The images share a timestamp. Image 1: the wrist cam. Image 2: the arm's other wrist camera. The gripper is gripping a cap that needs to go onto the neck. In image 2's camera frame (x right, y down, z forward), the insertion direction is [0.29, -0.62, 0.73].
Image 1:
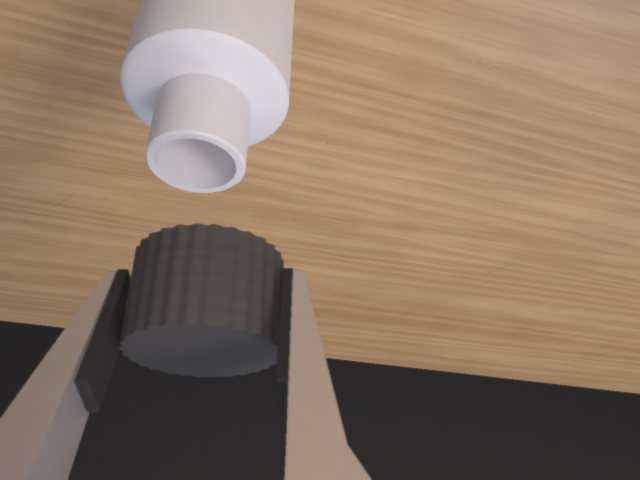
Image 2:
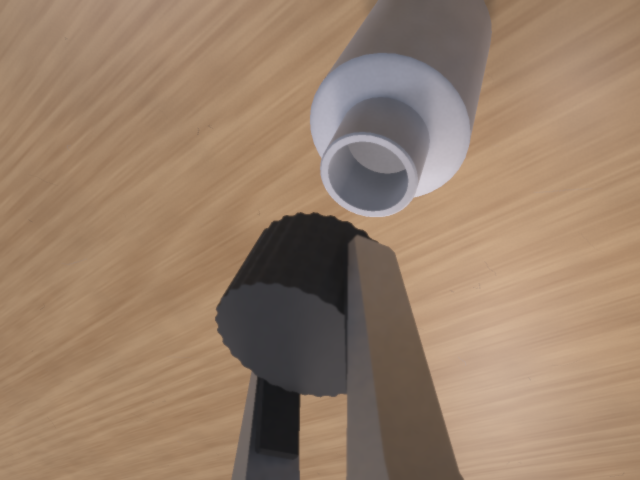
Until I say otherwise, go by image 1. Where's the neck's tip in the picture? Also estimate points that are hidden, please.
[195, 165]
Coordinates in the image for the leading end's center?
[210, 261]
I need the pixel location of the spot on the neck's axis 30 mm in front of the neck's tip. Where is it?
[178, 273]
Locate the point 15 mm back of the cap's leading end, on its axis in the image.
[204, 326]
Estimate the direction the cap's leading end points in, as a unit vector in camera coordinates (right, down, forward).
[-0.01, -0.86, 0.50]
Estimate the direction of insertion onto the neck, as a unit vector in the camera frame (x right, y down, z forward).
[0.01, -0.86, 0.51]
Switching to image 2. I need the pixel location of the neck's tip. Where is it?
[367, 177]
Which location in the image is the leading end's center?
[325, 271]
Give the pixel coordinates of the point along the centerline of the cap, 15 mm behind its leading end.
[301, 321]
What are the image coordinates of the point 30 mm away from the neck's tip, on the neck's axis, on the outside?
[333, 257]
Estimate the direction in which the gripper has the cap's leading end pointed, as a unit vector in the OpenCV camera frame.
[0.31, -0.63, 0.71]
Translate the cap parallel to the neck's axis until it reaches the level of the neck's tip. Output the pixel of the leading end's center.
[356, 198]
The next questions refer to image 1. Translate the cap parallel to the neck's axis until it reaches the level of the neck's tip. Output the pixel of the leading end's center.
[223, 161]
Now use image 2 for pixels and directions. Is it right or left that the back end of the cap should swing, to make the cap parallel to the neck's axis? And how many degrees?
1 deg right
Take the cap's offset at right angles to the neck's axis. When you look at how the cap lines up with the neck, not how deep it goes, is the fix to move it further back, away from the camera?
No
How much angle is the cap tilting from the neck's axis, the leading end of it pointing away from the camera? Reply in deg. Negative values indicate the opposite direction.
-1
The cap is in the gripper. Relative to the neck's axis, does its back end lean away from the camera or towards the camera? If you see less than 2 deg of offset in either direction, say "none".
none
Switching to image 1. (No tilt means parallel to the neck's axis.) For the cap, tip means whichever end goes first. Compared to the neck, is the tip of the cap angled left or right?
Left.
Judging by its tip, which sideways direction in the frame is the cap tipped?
Left
